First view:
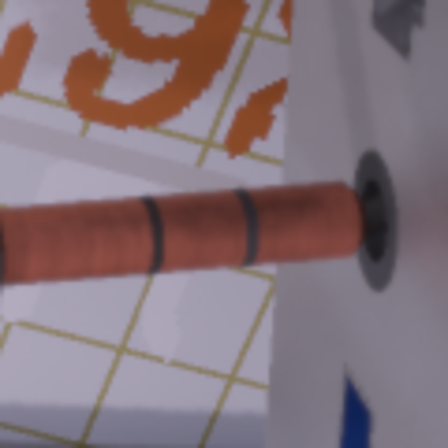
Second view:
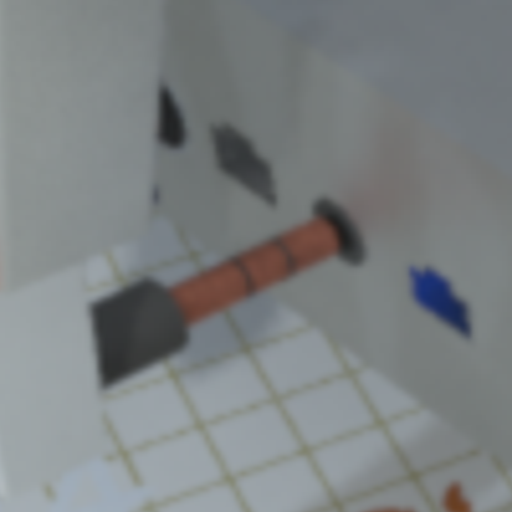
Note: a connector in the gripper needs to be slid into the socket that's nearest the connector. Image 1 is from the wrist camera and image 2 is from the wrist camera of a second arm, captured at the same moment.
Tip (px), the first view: (354, 218)
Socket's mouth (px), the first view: (374, 220)
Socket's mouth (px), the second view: (339, 232)
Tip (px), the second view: (328, 234)
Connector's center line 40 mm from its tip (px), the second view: (104, 343)
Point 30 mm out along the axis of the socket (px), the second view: (181, 334)
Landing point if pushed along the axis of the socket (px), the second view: (337, 229)
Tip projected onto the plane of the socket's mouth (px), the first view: (376, 217)
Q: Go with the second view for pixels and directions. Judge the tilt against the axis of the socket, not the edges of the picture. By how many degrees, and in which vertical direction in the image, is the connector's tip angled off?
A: 6° down
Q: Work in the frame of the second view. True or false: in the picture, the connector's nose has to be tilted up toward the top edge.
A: True
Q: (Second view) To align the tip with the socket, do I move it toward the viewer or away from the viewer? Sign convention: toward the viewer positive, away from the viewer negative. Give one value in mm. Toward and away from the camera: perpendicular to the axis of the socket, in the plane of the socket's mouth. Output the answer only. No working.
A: 0
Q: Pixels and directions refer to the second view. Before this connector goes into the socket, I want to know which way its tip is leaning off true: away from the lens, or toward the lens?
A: Away from the lens
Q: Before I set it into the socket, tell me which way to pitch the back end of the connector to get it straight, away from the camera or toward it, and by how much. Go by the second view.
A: Away from the camera by 5°
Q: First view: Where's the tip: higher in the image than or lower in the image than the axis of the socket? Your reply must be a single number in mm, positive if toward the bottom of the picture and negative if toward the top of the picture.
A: 0
